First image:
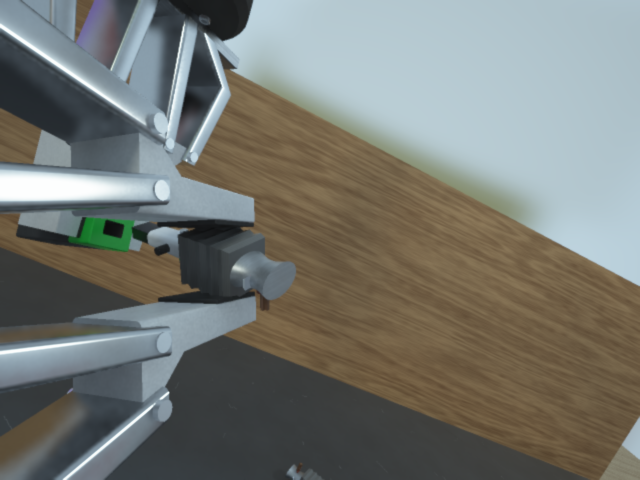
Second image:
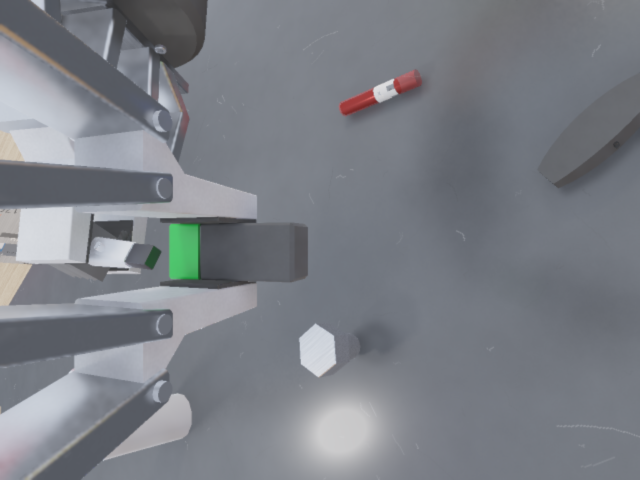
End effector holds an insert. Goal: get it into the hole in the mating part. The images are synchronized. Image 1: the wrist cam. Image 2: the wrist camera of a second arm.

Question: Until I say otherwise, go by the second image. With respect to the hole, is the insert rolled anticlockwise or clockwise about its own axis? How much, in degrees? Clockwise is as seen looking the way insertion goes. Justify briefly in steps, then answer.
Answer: Across its tip, its midline runs from [148, 267] to [158, 247]
Matched to the hole, that would run from [152, 268] to [153, 246]
So it's rolled about 30° anticlockwise
Final answer: 30° anticlockwise

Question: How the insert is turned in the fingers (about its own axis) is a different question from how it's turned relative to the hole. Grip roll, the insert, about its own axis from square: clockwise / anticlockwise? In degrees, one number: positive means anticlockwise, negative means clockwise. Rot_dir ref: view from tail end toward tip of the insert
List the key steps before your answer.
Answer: Across its tip, its midline runs from [148, 267] to [158, 247]
Square in the fingers, that would run from [150, 268] to [155, 246]
So it's rolled about 18° anticlockwise
Final answer: 18

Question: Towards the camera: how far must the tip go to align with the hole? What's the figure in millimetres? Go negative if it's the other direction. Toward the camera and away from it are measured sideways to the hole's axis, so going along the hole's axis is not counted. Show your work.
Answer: The second image: tip at [153, 257], hole at [182, 250]
The first image: tip at [140, 229], hole at [113, 229]
Let g be the gap along the axis, d the offset away from the second image's camera, and s the offset downward in the second image
s ≈ 2.3 mm
In the second image it looks 9.4 mm out along the axis: 0.82 g - 0.57 d + 0.01 s = 9.4
In the first image it looks -0.5 mm across the axis (down is positive): 0.99 d + 0.12 s = -0.5
Solving: g = 10.9 mm, d = -0.8 mm
Final answer: -0.8

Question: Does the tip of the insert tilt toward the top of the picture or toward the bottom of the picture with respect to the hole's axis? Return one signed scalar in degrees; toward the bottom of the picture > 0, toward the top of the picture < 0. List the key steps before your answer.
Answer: Tip at [153, 257]
30 mm back along its center line: [97, 251]
If it were straight, that would be at [82, 256]
The difference has a component of 5.2 px toward the top of the picture
At about 2.73 px/mm, that's 5.2 / 2.73 = 1.9 mm
Its tail end leans asin(1.9 / 30) = 4° that way, so its tip points toward the bottom of the picture
Final answer: 4

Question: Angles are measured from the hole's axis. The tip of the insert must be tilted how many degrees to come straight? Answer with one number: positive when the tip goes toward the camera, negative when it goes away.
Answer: -11°

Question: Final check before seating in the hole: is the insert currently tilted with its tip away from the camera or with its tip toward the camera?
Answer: It is tilted with its tip 11° toward the camera.

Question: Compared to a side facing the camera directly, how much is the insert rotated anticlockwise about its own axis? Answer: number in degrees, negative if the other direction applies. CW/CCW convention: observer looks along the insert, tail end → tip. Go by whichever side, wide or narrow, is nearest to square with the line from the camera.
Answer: 23

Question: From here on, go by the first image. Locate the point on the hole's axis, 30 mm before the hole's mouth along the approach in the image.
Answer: [176, 233]

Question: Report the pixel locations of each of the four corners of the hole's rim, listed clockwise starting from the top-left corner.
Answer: [105, 219], [124, 224], [121, 238], [102, 234]

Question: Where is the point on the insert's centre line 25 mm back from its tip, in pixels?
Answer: [188, 247]

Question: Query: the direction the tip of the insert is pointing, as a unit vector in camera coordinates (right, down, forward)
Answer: [-0.84, -0.24, 0.48]

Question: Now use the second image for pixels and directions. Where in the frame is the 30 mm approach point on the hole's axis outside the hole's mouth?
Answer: [109, 250]

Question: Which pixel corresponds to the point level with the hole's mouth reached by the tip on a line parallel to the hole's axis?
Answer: [180, 257]

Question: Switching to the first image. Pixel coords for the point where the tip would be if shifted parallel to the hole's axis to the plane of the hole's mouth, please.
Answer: [119, 228]
